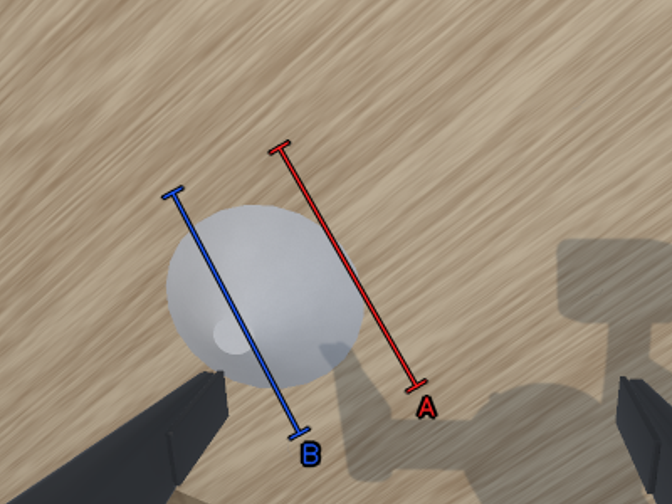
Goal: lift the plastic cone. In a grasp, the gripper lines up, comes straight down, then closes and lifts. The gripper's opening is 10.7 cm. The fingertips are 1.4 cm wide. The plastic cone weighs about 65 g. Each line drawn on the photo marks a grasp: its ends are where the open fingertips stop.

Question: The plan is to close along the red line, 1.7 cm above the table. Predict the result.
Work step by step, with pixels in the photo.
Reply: Open fingertips: (279, 147) and (416, 386)
Way in: clear.
Between the pads: nothing. They close 1.3 cm short of it.
Answer: The fingers miss it, and close on air.
